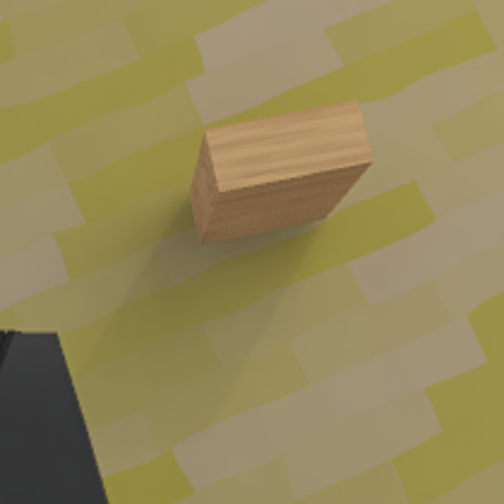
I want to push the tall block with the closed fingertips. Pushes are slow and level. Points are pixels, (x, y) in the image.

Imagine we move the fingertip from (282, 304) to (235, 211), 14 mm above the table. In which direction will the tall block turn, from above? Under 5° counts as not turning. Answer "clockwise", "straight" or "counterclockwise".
clockwise

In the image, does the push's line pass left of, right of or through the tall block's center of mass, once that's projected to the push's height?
Left of it

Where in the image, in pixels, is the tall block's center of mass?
(271, 179)
